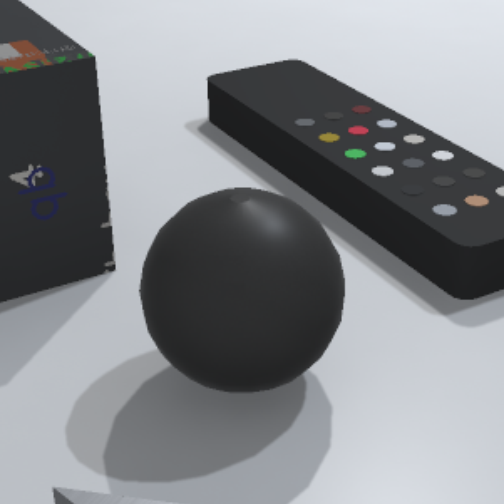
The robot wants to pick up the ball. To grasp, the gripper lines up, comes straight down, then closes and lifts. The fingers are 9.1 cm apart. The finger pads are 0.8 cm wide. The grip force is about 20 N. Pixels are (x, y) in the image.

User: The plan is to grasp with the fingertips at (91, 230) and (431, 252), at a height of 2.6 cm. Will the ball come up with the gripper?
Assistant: No
